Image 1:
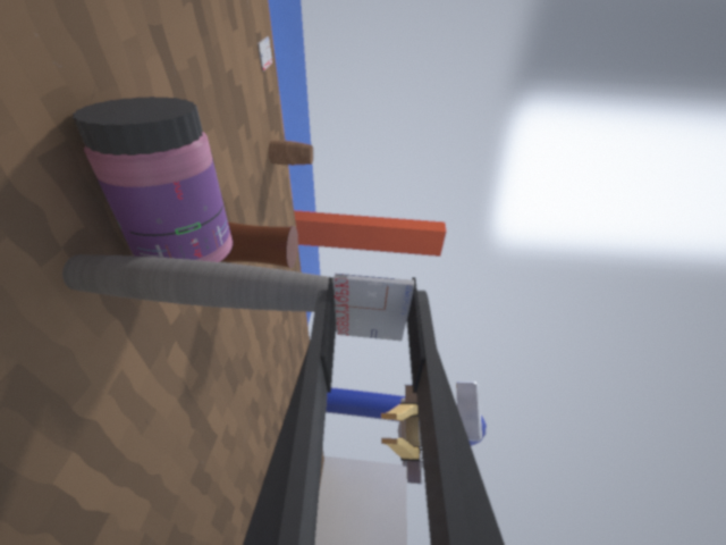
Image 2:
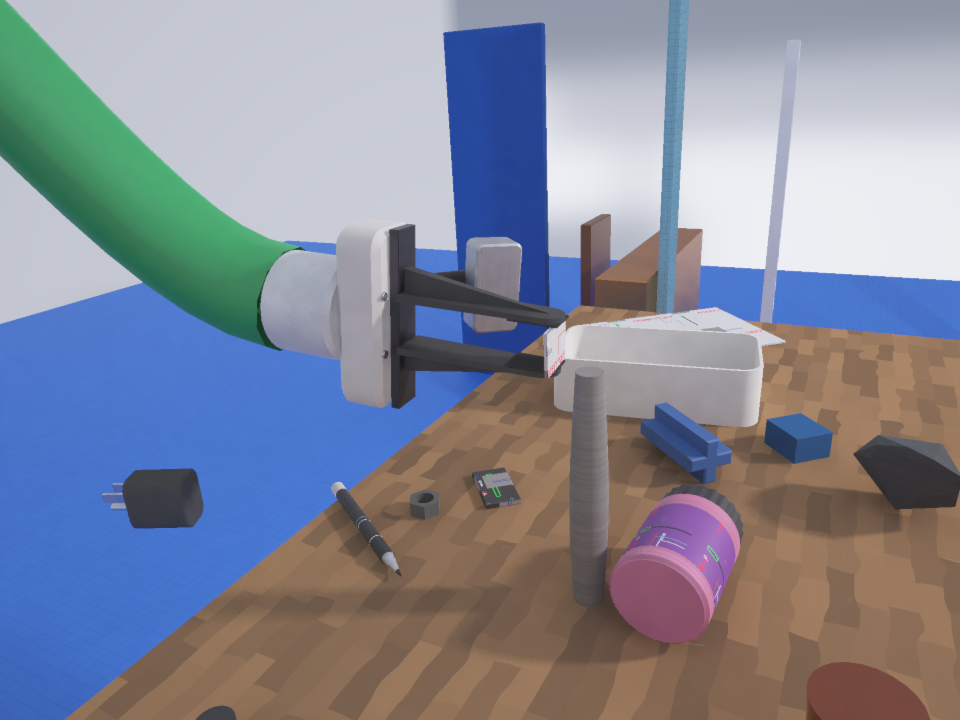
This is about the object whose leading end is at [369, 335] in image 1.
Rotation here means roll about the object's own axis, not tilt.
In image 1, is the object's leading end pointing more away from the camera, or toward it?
Away
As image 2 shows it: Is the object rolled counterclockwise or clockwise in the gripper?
Counterclockwise
